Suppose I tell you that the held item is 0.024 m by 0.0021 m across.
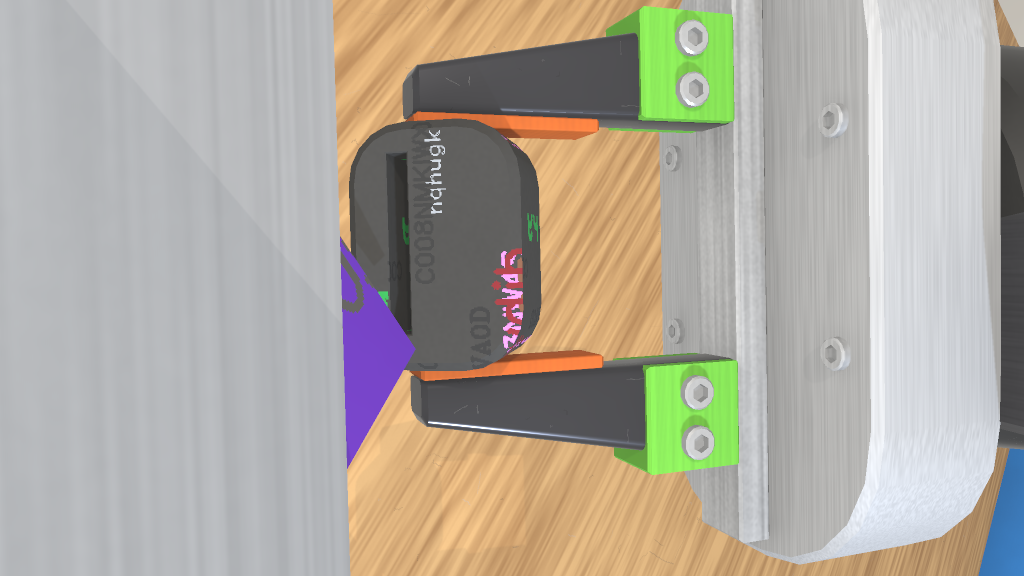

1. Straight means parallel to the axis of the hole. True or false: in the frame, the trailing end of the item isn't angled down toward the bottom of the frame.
False
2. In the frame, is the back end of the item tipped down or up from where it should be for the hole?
down
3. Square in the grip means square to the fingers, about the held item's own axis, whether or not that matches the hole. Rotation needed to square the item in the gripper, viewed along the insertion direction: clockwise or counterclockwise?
Clockwise
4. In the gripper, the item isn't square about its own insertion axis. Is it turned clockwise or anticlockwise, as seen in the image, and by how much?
anticlockwise, 23°
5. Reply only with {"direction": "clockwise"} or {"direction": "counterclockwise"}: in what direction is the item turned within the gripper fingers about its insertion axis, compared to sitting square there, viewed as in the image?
{"direction": "counterclockwise"}
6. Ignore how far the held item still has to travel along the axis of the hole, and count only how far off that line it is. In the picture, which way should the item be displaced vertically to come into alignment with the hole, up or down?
Up
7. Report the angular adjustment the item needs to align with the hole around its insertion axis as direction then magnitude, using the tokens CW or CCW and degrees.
CW 24
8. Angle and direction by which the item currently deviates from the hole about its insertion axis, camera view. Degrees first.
24° counterclockwise
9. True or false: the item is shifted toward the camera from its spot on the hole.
False
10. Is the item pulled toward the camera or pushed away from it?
pushed
